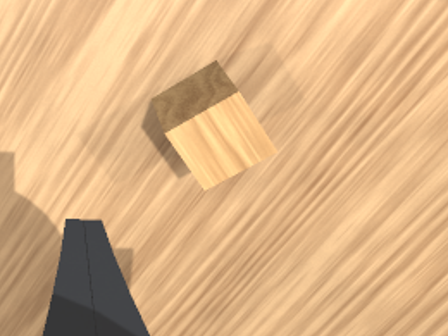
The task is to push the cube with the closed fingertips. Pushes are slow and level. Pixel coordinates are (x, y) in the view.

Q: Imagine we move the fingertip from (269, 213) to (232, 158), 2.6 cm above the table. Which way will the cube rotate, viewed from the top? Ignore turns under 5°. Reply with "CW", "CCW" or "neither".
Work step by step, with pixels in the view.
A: In the view, it goes mostly up.
The center of mass is at (210, 123). Projected to the push's height, it's at (217, 136).
The push's line passes through the center of mass.
Pushing up, through the center of mass, slides it with almost no turn.
Answer: neither
